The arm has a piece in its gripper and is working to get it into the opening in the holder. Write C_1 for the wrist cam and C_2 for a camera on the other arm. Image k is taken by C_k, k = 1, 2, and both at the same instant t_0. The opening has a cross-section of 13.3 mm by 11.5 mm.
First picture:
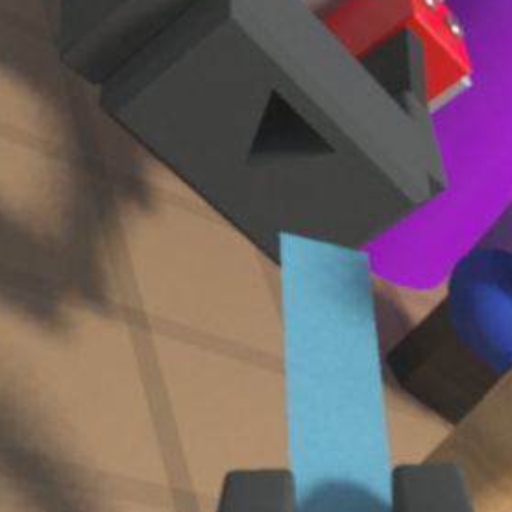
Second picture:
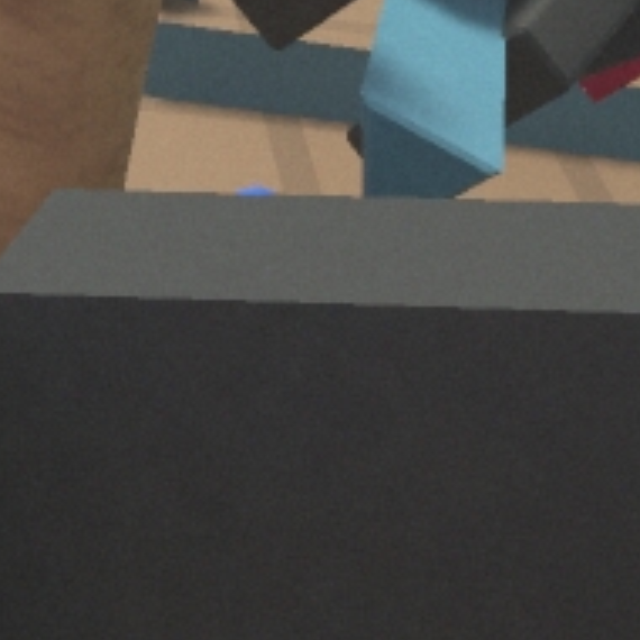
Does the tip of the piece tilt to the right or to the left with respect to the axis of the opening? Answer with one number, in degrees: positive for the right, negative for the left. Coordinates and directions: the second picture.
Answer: 3
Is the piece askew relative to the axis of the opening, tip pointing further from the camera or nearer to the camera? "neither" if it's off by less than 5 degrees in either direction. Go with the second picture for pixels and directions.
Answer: neither
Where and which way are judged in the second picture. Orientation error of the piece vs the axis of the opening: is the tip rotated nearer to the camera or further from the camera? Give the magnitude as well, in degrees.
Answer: Nearer, 2 degrees
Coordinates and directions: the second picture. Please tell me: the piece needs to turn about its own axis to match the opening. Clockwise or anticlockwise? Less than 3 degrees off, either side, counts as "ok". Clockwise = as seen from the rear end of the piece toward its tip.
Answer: Clockwise
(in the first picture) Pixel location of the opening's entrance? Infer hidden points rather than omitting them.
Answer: [284, 136]
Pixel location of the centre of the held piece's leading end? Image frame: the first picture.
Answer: [315, 259]
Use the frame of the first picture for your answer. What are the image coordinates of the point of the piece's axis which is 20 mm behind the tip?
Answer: [322, 376]
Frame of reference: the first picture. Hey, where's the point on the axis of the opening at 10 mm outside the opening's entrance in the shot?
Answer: [284, 179]
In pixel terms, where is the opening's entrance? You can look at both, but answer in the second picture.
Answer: [431, 320]
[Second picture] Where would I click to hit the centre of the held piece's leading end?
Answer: [408, 173]
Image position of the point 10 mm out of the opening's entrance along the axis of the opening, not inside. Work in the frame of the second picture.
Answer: [447, 264]
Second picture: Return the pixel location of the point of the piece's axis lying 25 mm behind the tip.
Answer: [422, 84]
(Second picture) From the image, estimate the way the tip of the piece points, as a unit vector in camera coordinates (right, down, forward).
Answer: [-0.07, 0.30, -0.95]
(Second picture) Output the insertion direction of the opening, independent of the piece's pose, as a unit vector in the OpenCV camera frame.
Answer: [-0.14, 0.31, -0.94]
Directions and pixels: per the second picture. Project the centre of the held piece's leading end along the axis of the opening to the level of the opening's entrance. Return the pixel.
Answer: [364, 295]
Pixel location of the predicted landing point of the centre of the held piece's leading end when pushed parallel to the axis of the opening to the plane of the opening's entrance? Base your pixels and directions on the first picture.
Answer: [311, 149]
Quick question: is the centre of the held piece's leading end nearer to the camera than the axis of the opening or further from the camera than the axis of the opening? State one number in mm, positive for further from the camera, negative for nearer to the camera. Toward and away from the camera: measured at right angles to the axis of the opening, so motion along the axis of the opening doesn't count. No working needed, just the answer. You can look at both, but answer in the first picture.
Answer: 2.1
